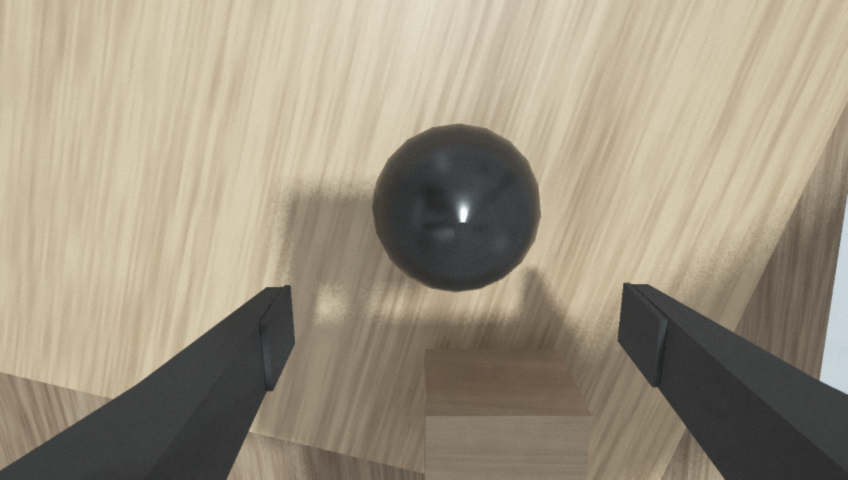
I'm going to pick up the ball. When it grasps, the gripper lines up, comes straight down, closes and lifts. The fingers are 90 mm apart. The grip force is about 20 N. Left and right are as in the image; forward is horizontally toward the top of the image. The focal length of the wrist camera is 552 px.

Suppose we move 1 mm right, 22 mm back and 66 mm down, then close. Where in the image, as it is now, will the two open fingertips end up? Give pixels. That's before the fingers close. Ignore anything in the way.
(335, 297) and (559, 295)

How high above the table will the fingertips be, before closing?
40 mm

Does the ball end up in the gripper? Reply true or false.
false
